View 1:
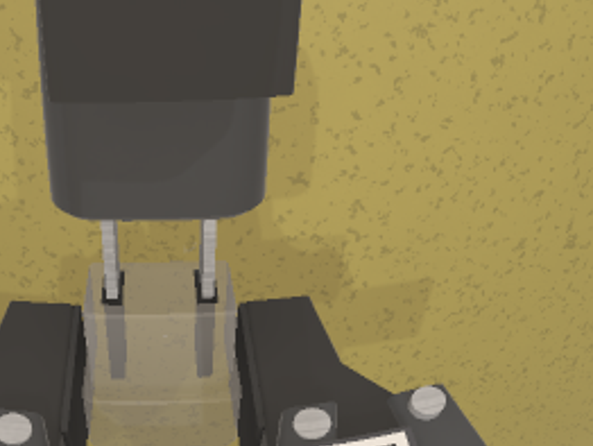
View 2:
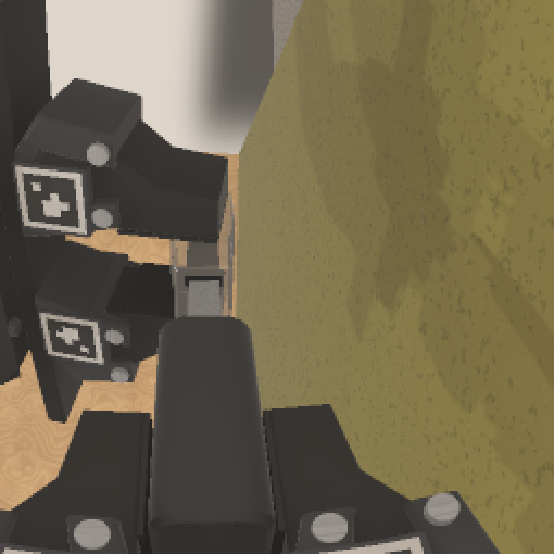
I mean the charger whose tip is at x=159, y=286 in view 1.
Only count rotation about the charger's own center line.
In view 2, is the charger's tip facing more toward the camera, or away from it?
Away
